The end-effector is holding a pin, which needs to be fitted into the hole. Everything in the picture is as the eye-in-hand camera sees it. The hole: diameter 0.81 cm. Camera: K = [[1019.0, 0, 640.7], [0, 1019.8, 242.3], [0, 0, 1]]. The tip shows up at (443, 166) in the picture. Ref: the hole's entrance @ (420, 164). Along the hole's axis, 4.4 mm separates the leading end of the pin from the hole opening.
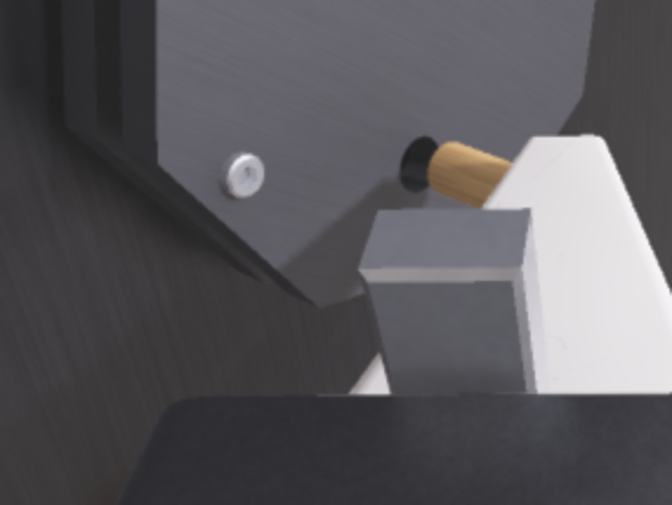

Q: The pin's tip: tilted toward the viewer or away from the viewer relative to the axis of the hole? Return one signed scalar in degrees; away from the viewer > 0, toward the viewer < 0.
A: 4
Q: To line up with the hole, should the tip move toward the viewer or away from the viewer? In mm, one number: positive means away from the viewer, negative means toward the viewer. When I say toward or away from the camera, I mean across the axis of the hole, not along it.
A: 1
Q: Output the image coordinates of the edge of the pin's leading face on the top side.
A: (450, 147)
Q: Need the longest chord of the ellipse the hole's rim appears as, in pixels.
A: 59 px
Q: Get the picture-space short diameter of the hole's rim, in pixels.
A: 38 px
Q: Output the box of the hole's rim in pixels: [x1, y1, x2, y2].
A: [399, 136, 440, 192]
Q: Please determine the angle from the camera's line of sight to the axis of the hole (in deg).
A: 51 deg
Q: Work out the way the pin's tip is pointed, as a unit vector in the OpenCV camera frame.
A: [-0.81, -0.31, 0.50]
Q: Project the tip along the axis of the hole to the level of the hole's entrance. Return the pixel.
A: (418, 158)
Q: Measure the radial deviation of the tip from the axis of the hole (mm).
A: 1 mm
